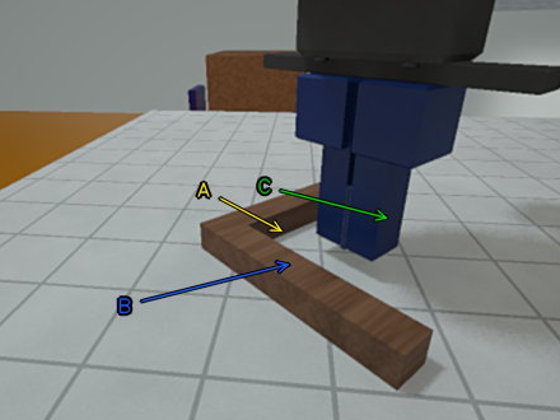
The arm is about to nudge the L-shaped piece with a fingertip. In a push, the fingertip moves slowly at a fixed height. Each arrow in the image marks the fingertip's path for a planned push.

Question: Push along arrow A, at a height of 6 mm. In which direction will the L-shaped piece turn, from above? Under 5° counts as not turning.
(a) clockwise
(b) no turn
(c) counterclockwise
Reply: b
